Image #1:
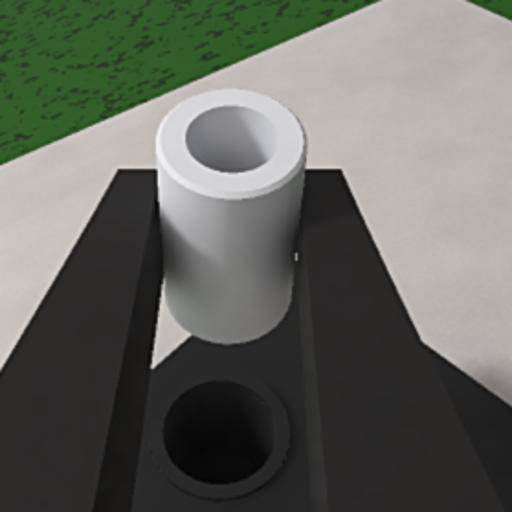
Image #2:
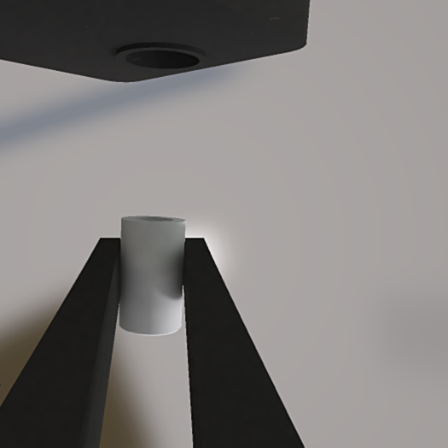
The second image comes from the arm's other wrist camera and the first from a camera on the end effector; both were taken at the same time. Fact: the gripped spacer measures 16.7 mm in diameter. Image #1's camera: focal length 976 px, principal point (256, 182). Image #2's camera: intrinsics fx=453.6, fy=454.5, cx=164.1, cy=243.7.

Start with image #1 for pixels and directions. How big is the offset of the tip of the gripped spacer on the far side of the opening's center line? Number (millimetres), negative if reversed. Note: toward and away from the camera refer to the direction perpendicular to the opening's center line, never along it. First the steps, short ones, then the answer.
Image #1: tip at (228, 289), opening at (219, 430)
Image #2: tip at (153, 219), opening at (162, 60)
Let g be the gap along the axis, d the offset away from image #1's camera, and s the offset to the right in image #1
s ≈ 0.8 mm
In image #1 it looks 18.0 mm out along the axis: 0.46 g + 0.89 d = 18.0
In image #2 it looks 37.9 mm out along the axis: 0.97 g + 0.23 d = 37.9
Solving: g = 39.1 mm, d = 0.0 mm
Answer: 0.0
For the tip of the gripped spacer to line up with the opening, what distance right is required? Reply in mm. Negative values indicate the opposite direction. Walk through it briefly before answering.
Tip at (228, 289), opening at (219, 430)
Gap along the axis ≈ 38.9 mm
Pushed straight in, it lands at (224, 430)
Its miss has a component of 4.9 px right
Scale that way ≈ 6.21 px/mm
Offset = 4.9 / 6.21 = 0.8 mm
Answer: -0.8
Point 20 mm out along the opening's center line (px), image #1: (220, 365)
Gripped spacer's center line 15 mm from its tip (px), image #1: (230, 216)
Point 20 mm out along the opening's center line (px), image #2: (159, 144)
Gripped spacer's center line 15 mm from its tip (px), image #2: (151, 276)
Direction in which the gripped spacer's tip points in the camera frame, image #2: [0.04, -0.99, -0.15]
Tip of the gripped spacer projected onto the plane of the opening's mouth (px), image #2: (158, 60)
